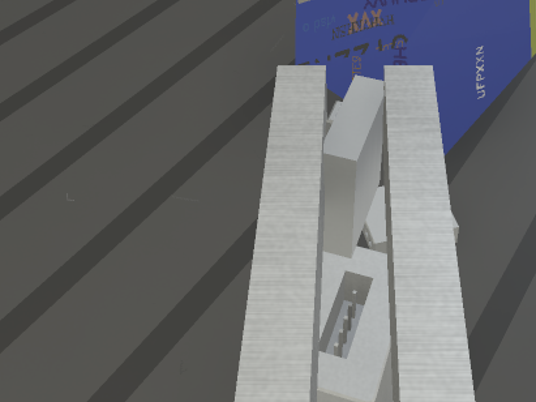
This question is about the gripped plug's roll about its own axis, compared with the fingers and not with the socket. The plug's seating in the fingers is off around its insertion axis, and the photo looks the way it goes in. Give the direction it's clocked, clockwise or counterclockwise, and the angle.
clockwise, 16°
